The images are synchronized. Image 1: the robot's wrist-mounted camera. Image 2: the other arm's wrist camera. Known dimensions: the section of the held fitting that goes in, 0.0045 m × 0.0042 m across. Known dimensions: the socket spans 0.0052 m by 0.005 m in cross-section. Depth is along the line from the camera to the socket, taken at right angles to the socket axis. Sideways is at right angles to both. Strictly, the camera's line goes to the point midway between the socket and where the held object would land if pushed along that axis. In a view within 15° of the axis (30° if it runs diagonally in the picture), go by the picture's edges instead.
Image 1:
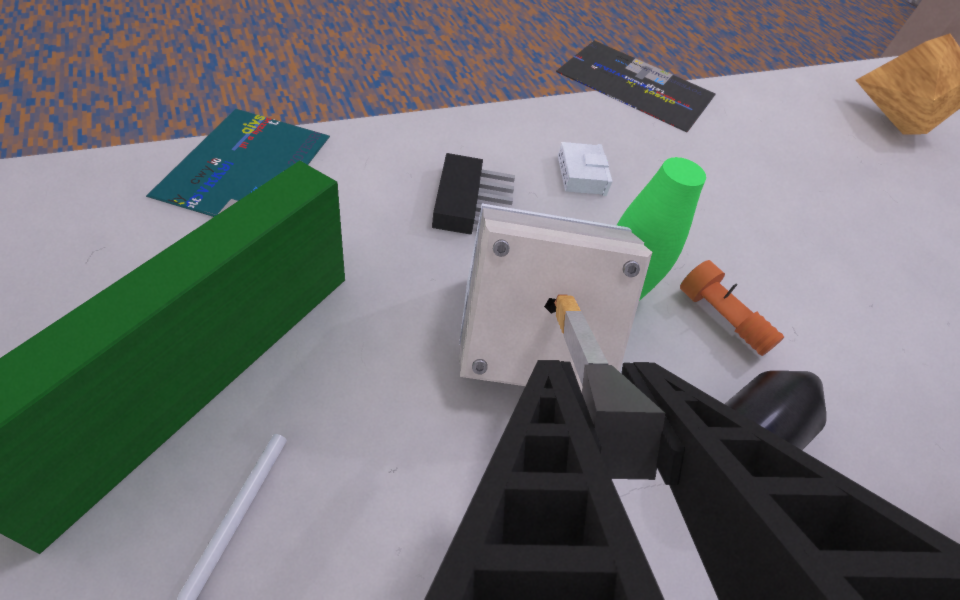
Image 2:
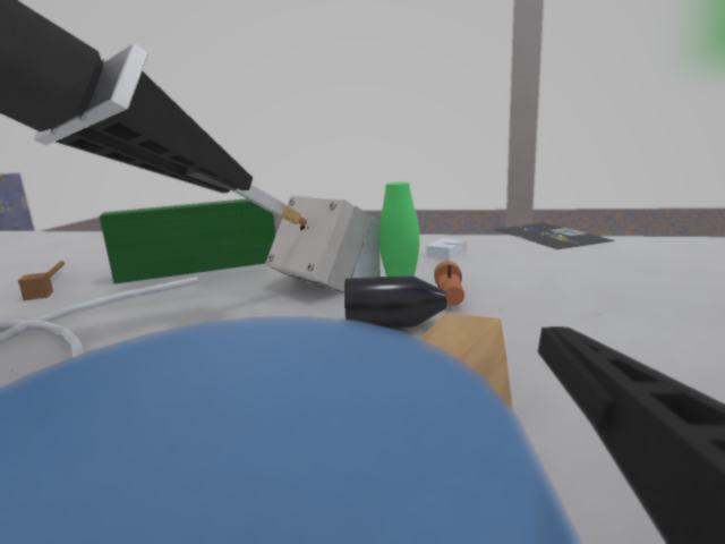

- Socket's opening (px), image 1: (552, 305)
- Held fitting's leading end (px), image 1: (562, 300)
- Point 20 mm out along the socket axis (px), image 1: (562, 330)
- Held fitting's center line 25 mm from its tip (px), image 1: (575, 331)
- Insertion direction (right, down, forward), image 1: [-0.01, -0.33, 0.94]
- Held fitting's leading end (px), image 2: (304, 222)
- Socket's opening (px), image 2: (302, 226)
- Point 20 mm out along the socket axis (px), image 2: (278, 214)
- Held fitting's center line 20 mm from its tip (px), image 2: (280, 209)
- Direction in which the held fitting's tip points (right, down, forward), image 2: [0.62, 0.32, 0.71]
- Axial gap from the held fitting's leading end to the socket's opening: 1.1 mm
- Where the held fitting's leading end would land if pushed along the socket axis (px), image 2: (306, 223)
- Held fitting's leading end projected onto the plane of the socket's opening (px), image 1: (561, 299)

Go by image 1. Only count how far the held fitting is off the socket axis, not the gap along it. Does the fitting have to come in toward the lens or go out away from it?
out

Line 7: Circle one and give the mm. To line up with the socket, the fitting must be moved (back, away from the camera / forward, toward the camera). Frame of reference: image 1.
Back, away from the camera, 0.9 mm

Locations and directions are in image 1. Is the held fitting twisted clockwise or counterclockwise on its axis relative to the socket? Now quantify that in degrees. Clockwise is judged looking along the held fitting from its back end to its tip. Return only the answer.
8° counterclockwise

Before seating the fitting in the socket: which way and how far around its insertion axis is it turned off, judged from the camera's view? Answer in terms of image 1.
counterclockwise 8°

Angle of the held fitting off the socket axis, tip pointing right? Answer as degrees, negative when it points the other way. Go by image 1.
0

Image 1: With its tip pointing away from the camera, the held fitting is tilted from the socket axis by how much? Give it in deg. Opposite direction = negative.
1

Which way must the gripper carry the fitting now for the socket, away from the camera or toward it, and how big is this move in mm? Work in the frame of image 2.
Away from the camera, 1.6 mm.
